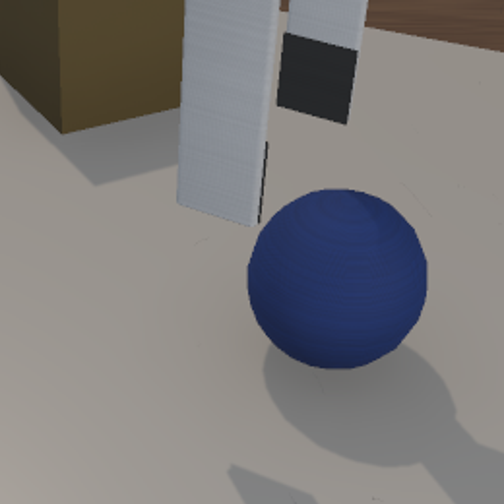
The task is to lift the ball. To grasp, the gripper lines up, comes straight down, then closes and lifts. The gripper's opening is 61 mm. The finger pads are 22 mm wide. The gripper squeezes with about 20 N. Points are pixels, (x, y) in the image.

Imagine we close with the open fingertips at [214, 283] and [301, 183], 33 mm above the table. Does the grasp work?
No
